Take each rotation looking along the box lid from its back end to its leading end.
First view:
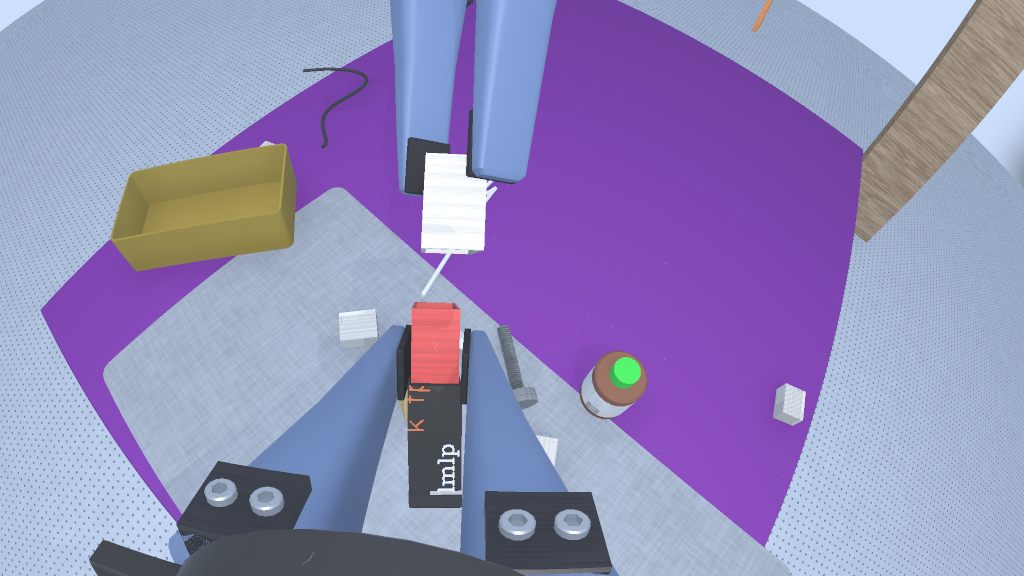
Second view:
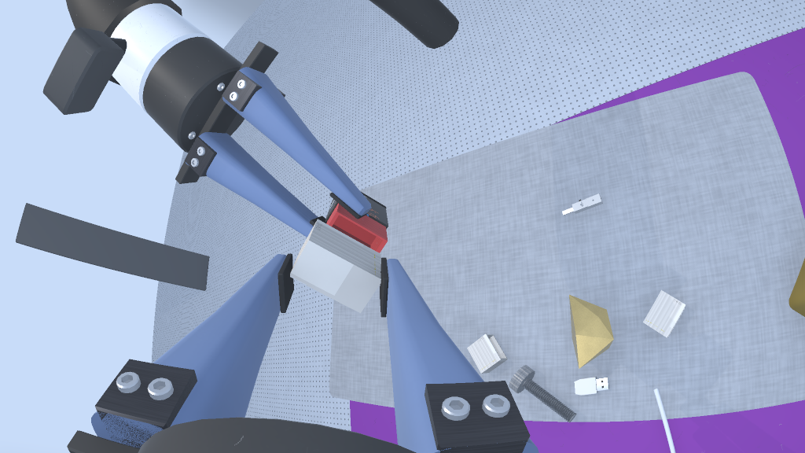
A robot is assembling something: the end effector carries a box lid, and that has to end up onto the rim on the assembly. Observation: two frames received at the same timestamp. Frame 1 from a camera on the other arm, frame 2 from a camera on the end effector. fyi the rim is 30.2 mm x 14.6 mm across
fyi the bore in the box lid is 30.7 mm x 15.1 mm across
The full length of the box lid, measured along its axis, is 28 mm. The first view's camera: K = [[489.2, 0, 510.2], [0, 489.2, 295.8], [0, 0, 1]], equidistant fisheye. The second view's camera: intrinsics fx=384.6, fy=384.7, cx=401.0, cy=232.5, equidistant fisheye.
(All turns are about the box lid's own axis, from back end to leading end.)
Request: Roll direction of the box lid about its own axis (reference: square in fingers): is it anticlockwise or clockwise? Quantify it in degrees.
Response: 28.3 degrees clockwise
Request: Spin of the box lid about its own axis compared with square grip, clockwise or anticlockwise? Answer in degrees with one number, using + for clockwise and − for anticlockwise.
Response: 28.3
